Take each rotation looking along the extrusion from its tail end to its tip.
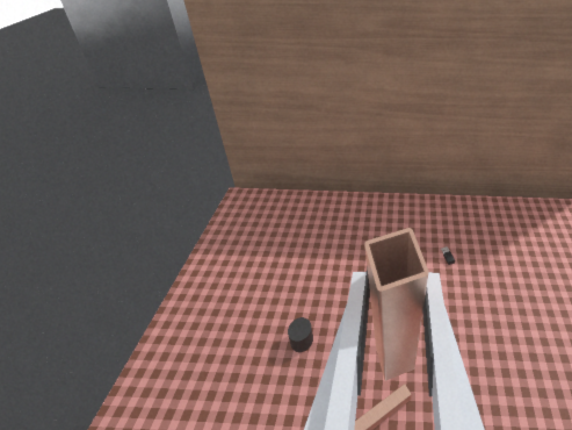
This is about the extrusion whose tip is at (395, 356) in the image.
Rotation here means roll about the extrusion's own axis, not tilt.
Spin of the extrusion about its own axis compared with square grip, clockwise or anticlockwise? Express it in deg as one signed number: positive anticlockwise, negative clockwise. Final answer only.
19
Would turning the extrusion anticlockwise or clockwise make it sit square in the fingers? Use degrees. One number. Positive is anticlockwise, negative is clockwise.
-19
